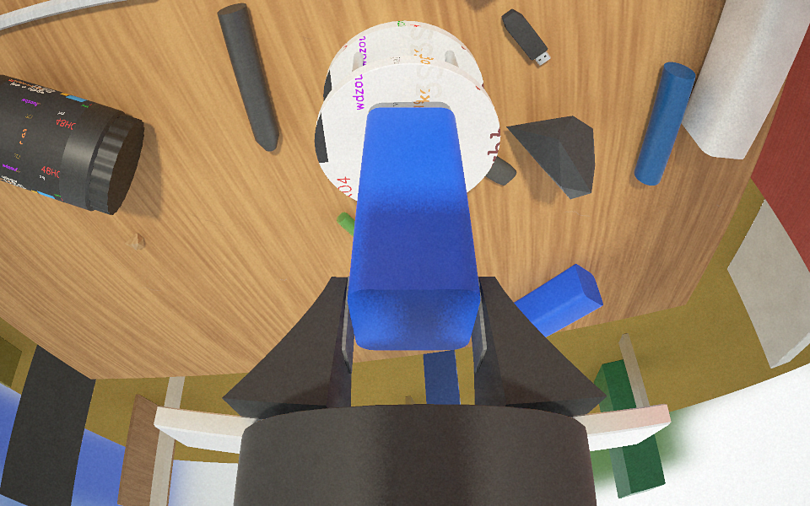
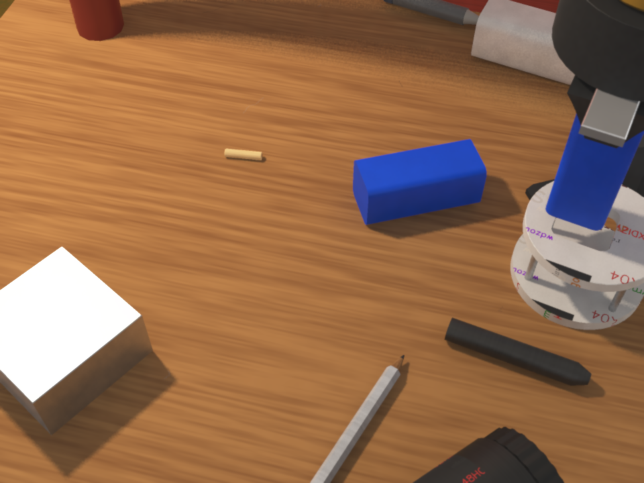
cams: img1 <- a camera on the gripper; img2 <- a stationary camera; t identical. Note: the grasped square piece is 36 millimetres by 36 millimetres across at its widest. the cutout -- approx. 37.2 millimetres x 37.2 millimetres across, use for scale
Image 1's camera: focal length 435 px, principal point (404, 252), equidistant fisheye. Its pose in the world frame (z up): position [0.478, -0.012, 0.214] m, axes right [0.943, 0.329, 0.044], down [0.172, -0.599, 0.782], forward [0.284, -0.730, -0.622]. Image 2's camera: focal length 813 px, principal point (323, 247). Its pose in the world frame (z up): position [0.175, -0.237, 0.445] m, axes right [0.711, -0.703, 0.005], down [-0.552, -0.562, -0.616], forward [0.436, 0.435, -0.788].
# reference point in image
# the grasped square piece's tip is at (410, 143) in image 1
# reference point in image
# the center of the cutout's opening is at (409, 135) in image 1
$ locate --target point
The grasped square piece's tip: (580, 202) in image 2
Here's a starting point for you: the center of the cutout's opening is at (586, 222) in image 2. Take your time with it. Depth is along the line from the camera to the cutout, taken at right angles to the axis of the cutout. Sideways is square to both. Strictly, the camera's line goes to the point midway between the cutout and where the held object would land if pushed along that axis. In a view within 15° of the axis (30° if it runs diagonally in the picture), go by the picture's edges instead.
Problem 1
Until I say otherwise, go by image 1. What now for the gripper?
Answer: Swing the grasped square piece's rear end 3 deg to the right, pivoting on its leading end. Shift the grasped square piece 8 mm further from the camera. Then push it straight in.

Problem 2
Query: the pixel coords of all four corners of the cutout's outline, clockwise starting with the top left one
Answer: (367, 103), (452, 101), (447, 165), (371, 167)

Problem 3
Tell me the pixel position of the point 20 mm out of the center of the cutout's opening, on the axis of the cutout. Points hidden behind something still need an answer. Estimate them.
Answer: (412, 163)

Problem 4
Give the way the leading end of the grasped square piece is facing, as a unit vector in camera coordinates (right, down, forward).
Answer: [0.00, -0.78, 0.62]

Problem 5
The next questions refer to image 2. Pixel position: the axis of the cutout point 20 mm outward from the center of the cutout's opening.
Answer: (594, 202)

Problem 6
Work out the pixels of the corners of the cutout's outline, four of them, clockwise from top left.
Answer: (565, 193), (622, 212), (608, 254), (549, 233)

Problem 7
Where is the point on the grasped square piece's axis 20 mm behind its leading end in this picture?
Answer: (587, 181)

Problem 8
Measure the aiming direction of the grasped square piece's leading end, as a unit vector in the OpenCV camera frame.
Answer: [0.02, 0.58, 0.81]

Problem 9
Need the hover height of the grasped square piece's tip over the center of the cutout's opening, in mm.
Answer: 16 mm

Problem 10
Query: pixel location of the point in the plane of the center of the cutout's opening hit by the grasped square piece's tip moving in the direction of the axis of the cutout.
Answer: (573, 219)

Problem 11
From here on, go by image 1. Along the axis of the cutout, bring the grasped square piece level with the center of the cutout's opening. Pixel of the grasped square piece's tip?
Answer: (408, 121)

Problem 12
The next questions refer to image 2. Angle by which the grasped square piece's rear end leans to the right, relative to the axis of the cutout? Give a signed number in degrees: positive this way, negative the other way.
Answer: 0

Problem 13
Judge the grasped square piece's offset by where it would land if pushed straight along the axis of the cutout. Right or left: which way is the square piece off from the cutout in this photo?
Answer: It's off to the left.

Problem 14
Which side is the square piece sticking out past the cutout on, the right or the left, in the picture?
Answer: left
